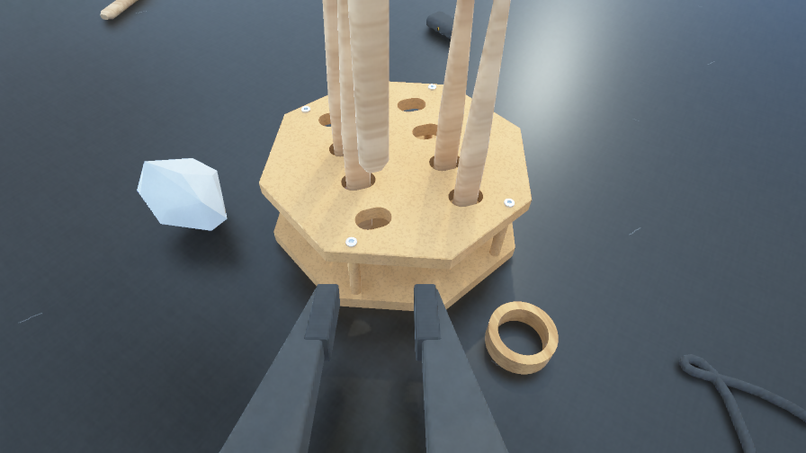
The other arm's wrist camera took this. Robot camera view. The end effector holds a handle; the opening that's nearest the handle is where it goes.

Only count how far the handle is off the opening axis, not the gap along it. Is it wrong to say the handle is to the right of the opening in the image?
No
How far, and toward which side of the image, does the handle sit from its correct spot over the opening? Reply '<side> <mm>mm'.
right 1.0mm
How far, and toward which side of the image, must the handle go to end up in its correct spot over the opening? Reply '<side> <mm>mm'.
left 1.0mm
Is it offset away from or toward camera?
Toward
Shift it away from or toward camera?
Away
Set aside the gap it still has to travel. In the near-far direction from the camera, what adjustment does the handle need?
Move it farther from the camera.
